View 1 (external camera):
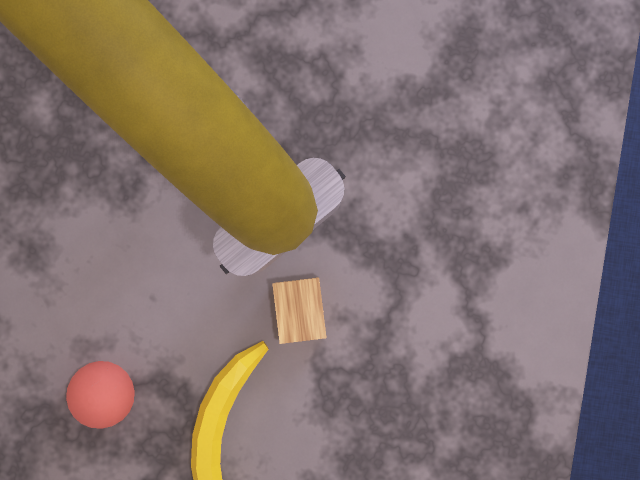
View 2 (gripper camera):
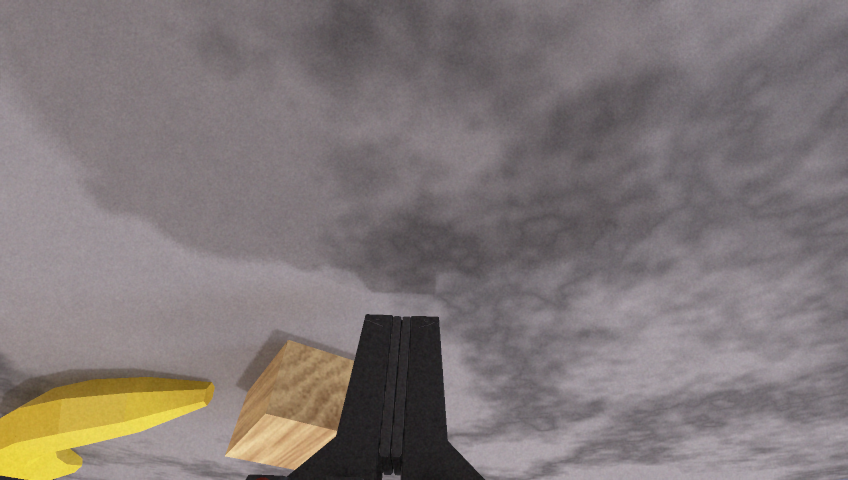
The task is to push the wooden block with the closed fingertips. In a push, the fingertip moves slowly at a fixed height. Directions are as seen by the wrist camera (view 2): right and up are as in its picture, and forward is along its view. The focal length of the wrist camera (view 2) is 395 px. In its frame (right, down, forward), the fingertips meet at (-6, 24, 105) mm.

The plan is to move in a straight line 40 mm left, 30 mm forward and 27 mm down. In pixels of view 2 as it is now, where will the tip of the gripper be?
(290, 390)

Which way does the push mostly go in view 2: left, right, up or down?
left

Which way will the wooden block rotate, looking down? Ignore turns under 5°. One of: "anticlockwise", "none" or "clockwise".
anticlockwise
